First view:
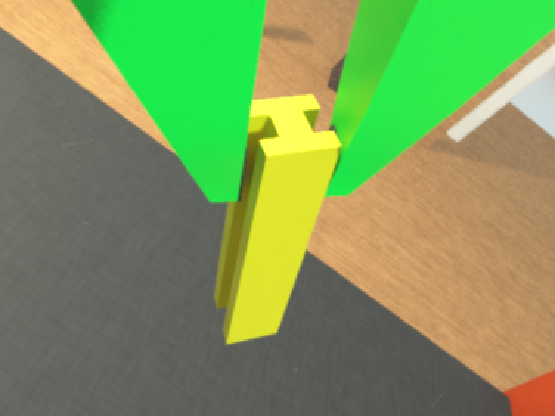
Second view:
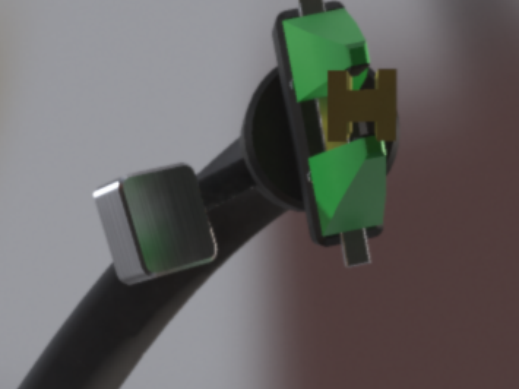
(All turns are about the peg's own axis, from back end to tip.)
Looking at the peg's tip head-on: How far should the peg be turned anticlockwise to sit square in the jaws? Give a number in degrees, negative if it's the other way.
10.6
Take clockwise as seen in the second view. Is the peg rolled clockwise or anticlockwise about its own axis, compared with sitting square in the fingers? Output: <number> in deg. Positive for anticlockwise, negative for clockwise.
-10.6
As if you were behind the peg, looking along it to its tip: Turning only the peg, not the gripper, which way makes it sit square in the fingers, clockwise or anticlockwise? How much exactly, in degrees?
10.6° clockwise
